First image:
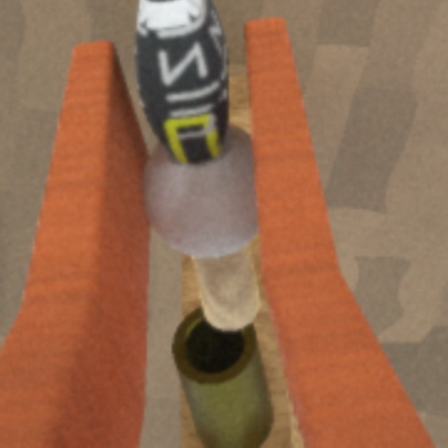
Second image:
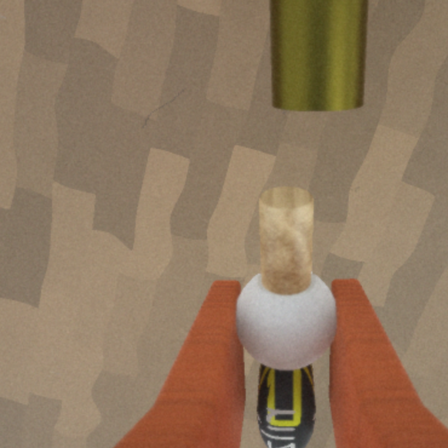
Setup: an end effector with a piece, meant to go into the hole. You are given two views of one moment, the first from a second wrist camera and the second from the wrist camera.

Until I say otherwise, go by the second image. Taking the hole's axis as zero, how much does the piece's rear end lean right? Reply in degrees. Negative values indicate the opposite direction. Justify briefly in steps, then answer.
Leading end at (286, 197)
30 mm back along its center line: (286, 371)
If it were straight, that would be at (288, 388)
The difference has a component of 3.0 px left
At about 6.56 px/mm, that's 3.0 / 6.56 = 0.5 mm
Its rear end leans asin(0.5 / 30) = 1° that way, so its leading end points right
=> -1
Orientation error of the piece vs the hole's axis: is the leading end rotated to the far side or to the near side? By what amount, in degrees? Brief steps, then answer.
Leading end at (286, 197)
30 mm back along its center line: (286, 371)
If it were straight, that would be at (288, 388)
The difference has a component of 15.9 px to the far side
At about 4.42 px/mm, that's 15.9 / 4.42 = 3.6 mm
Its rear end leans asin(3.6 / 30) = 7° that way, so its leading end points to the near side
=> Near side, 7 deg
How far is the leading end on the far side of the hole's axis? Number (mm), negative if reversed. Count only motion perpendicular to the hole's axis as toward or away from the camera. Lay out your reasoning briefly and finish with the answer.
The second image: leading end at (286, 197), hole at (317, 104)
The first image: leading end at (232, 306), hole at (214, 342)
Let g be the gap along the axis, d the offset away from the second image's camera, and s the offset to the right in the second image
s ≈ -3.8 mm
In the second image it looks 11.2 mm out along the axis: 0.99 g - 0.14 d = 11.2
In the first image it looks 3.0 mm out along the axis: 0.54 g + 0.82 d + 0.16 s = 3.0
Solving: g = 10.9 mm, d = -2.8 mm
=> -2.8
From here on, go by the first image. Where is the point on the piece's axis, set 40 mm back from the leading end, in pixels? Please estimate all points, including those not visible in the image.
(176, 33)
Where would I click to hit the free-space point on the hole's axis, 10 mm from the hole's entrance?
(201, 295)
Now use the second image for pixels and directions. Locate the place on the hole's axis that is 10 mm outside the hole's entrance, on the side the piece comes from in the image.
(316, 184)
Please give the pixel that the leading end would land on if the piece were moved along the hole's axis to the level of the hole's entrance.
(285, 108)
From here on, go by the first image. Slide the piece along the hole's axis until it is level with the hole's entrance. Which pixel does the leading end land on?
(245, 358)
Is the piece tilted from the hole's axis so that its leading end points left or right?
Left
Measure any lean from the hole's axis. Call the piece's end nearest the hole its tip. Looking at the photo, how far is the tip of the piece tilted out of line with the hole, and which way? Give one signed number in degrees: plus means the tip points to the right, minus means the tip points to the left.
-2°
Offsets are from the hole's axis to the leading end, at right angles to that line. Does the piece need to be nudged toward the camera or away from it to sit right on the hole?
Away from it
